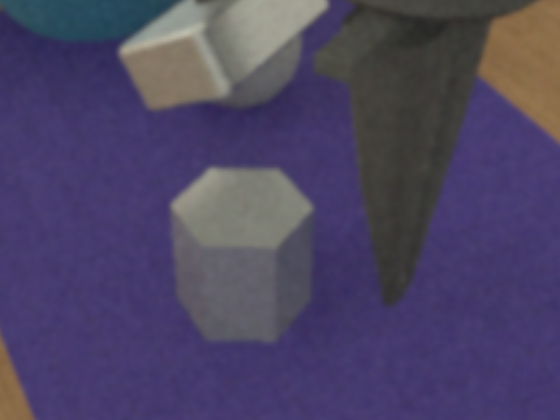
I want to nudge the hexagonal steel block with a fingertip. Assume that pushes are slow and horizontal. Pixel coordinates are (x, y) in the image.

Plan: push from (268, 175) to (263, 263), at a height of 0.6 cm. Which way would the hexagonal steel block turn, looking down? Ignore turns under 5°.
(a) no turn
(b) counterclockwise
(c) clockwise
c

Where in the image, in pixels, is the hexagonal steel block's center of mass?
(242, 254)
